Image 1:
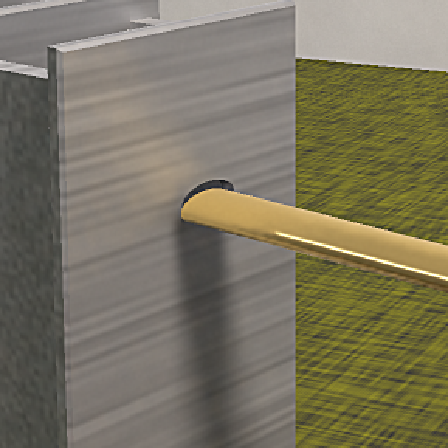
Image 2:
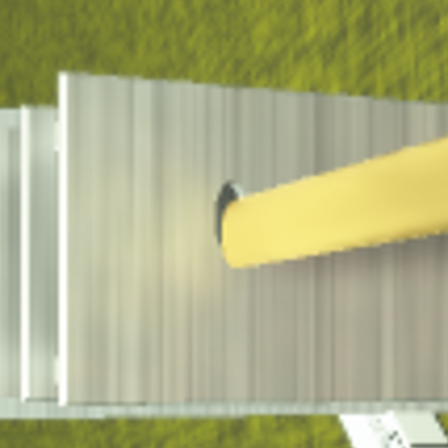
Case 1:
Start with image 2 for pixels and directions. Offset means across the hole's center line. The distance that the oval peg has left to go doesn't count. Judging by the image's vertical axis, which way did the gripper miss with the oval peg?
Down

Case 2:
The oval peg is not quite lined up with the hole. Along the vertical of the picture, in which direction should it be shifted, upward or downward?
Upward
